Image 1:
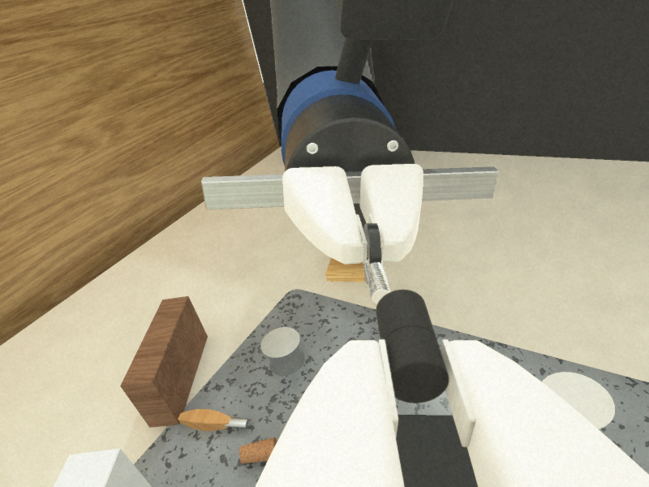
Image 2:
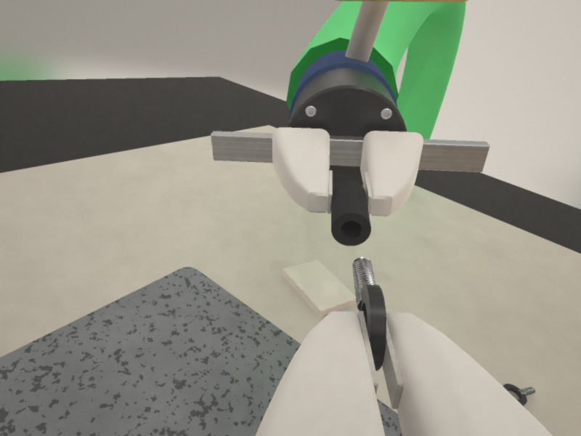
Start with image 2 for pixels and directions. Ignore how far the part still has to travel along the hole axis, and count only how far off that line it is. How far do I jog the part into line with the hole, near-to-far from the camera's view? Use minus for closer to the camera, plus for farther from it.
-5.5 mm
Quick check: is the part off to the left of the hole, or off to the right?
It's off to the right.
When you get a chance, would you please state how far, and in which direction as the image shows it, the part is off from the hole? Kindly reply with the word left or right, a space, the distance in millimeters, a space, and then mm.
right 2.4 mm
